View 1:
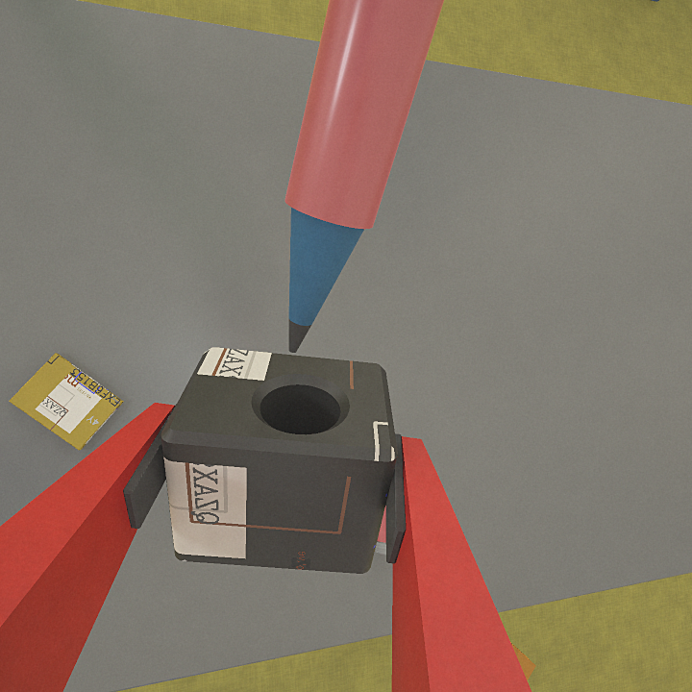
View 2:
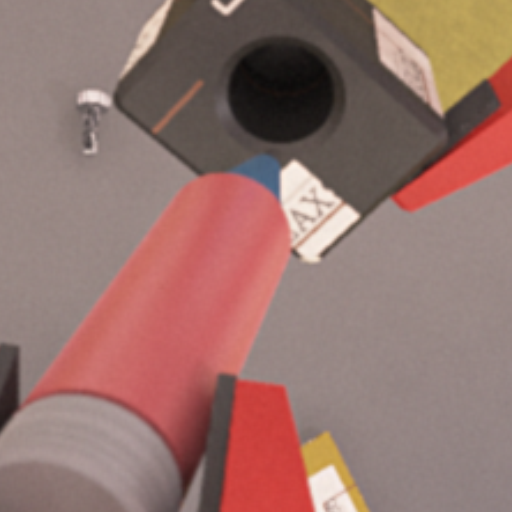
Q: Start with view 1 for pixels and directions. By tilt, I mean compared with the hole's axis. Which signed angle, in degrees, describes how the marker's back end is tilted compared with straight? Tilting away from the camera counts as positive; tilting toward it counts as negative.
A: +3°

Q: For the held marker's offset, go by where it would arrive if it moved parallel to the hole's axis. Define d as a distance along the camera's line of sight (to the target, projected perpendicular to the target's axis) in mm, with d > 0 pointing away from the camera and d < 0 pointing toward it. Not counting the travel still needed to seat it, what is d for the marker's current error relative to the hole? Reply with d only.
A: 4.5

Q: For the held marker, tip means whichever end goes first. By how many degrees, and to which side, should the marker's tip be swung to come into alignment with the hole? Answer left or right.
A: 10 degrees, right

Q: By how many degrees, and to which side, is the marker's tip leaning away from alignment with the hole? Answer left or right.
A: 10 degrees, left

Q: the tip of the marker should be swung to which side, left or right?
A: right

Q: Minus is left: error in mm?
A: -3.0 mm
